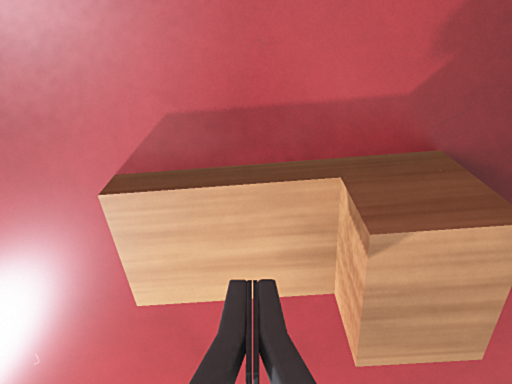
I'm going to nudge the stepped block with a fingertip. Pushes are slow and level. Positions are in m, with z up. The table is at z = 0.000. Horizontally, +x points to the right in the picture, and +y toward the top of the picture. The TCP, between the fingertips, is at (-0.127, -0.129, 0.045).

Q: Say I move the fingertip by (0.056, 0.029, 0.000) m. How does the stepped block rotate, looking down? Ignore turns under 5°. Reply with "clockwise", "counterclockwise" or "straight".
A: clockwise
